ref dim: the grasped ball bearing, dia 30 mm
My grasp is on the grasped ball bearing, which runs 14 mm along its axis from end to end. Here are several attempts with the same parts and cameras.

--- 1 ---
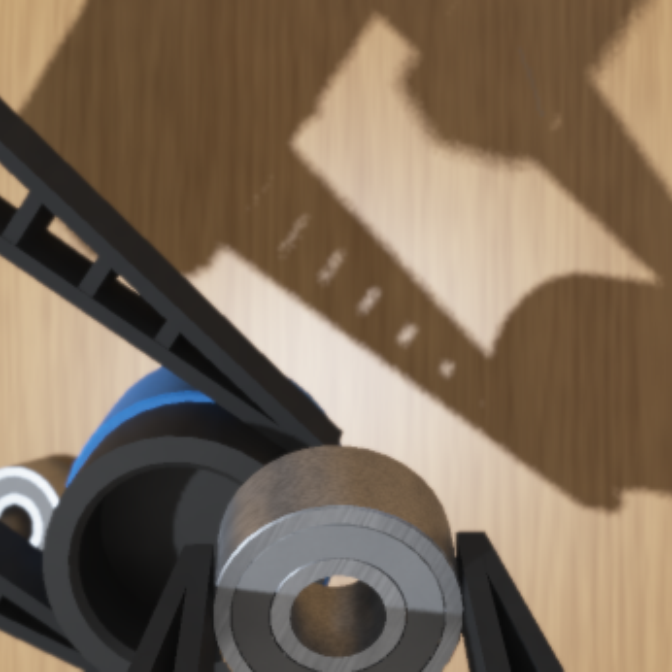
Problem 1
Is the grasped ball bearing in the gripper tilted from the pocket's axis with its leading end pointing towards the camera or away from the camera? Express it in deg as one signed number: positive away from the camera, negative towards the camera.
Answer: -6.8
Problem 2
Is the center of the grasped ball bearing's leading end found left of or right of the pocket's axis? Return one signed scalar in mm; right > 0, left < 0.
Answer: 18.9
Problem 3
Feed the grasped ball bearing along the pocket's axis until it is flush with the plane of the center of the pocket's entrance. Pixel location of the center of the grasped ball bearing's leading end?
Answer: (341, 504)
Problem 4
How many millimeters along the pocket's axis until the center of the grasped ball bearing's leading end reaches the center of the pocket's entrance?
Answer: 13.9 mm

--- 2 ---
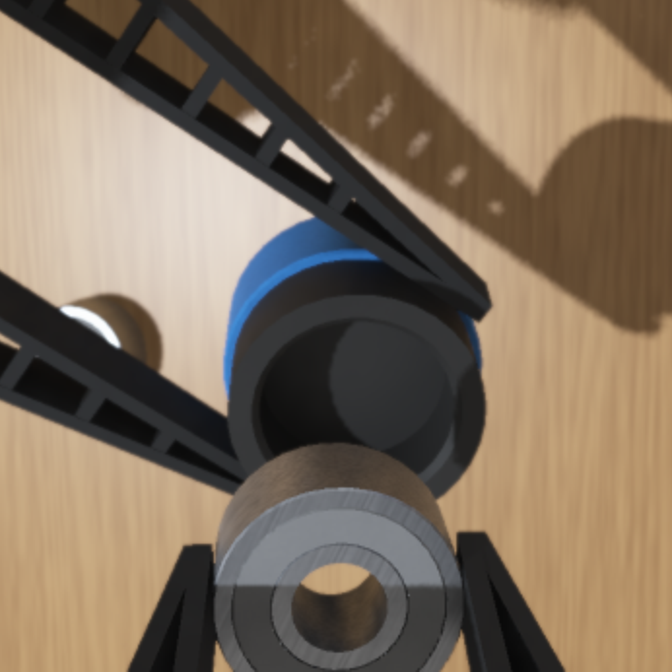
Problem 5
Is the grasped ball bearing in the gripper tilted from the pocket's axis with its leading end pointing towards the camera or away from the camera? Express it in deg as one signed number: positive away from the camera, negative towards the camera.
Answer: 7.4
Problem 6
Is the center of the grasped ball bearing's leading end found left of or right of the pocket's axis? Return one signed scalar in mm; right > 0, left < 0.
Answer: -4.8
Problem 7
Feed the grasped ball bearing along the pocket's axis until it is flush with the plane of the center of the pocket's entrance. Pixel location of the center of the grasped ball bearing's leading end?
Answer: (326, 416)
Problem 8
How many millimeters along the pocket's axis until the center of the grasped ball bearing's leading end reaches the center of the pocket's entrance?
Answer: 36.5 mm

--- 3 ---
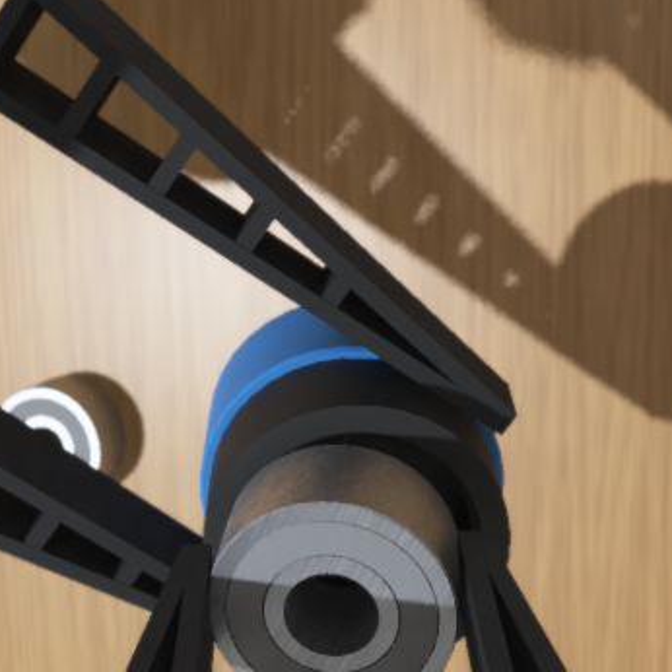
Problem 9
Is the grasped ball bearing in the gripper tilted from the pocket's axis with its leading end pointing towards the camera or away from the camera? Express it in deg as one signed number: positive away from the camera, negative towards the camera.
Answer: -0.3
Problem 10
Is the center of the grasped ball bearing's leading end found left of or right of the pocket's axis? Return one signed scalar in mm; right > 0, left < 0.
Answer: -1.9
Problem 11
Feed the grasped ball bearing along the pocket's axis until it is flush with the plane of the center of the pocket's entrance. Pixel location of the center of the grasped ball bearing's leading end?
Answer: (341, 536)
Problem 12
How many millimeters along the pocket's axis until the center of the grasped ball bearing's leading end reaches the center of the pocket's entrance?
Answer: 3.2 mm

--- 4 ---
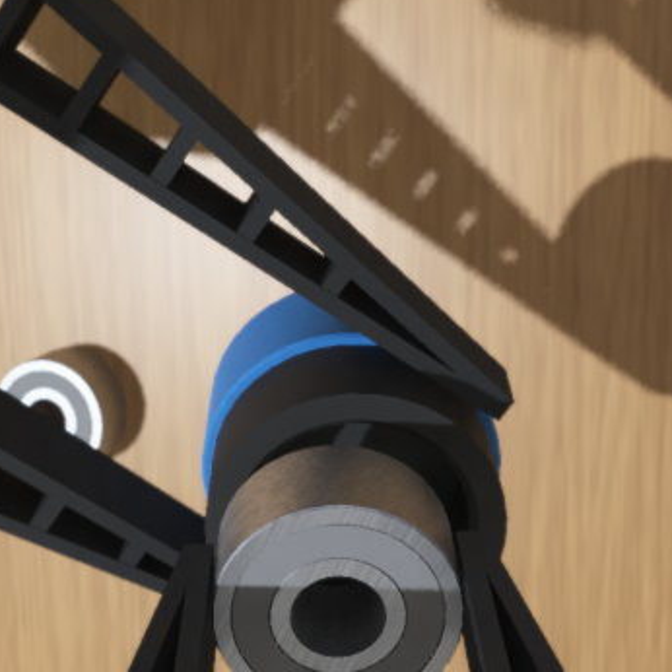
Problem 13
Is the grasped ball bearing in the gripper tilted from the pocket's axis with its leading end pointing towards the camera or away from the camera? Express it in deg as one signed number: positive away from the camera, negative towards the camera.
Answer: 0.0
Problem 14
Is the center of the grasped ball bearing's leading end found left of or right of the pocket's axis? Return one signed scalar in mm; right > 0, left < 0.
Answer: -3.0
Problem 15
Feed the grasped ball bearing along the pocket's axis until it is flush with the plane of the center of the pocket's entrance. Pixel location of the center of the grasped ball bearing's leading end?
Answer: (333, 519)
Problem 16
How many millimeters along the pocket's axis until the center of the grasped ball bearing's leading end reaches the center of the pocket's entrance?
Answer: 6.6 mm

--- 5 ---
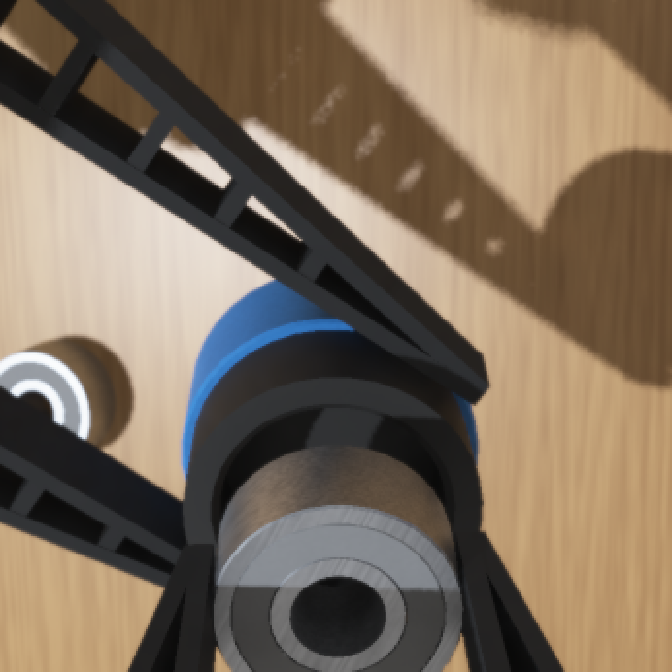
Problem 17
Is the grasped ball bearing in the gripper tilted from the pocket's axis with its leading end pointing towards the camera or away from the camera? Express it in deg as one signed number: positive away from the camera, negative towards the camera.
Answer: 0.0
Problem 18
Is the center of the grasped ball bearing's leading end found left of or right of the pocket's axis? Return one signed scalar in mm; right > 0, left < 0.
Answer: 0.0
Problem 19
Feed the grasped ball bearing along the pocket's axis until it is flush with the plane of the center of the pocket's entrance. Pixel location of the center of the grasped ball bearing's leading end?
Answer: (333, 513)
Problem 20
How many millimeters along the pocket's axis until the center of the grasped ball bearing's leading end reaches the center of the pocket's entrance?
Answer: 8.3 mm

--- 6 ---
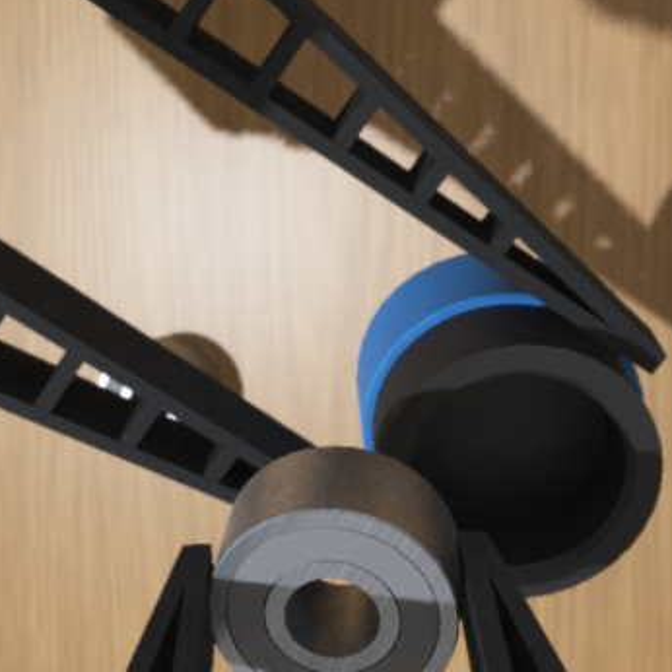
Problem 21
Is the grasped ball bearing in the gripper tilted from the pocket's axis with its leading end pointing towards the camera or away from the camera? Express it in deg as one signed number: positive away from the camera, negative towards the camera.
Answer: -1.5
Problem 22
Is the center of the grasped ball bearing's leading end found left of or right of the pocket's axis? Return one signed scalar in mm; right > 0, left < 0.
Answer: -25.3
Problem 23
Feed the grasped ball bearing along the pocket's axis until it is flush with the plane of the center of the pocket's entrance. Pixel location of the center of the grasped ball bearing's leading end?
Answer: (337, 478)
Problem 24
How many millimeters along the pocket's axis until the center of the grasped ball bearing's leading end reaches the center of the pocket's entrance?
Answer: 17.3 mm
